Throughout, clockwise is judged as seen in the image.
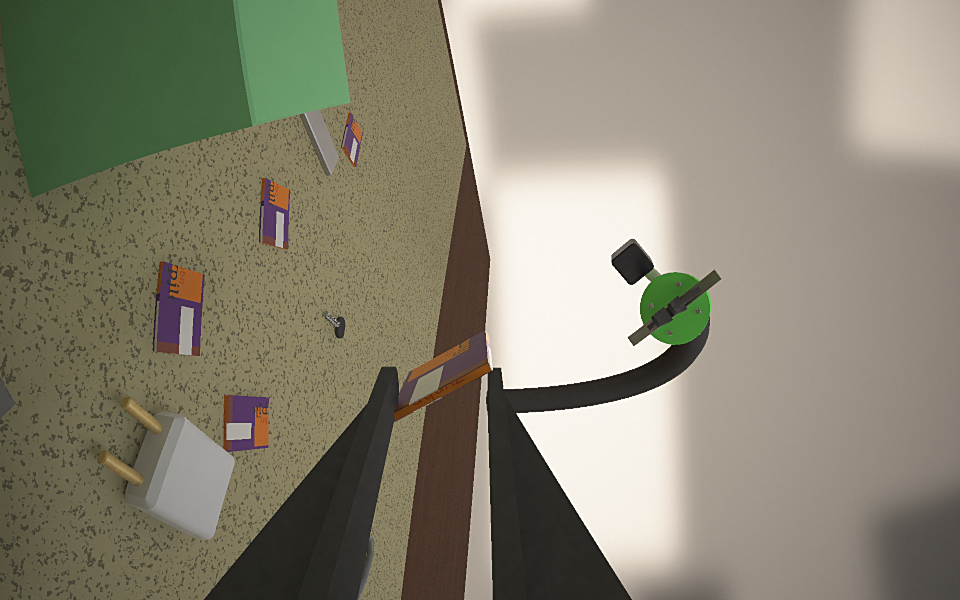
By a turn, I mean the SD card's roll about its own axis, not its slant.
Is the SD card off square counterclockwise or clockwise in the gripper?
counterclockwise
